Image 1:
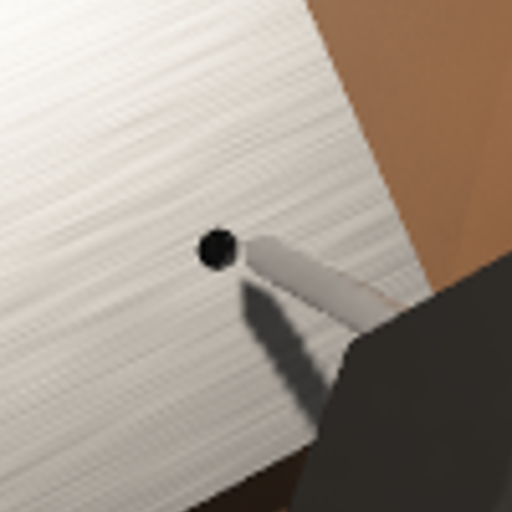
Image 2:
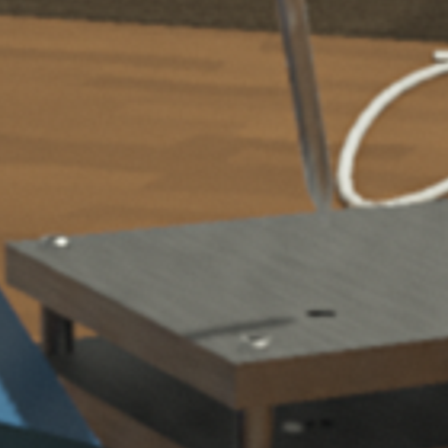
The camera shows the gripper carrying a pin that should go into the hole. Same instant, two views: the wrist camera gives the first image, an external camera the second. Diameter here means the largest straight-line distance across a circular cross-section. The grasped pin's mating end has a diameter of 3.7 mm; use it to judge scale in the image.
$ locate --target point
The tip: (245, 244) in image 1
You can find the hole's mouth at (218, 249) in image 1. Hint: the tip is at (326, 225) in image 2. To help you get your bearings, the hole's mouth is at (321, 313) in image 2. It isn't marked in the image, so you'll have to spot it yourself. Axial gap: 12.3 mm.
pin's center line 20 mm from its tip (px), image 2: (303, 84)
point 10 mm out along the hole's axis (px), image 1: (234, 251)
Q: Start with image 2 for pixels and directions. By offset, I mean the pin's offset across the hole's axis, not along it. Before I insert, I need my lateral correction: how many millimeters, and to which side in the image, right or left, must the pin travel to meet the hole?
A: 1 mm, left
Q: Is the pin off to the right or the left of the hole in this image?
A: The right
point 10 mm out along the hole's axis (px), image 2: (321, 241)
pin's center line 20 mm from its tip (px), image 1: (320, 286)
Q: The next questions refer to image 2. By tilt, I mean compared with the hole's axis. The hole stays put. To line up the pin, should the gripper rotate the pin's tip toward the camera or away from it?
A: Rotate the tip 10° toward the camera.
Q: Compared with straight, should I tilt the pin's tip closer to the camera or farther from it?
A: Closer to the camera.
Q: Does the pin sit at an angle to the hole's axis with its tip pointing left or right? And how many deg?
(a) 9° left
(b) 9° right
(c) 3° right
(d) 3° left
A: b
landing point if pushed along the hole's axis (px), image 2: (326, 314)
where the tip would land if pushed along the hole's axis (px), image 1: (225, 242)
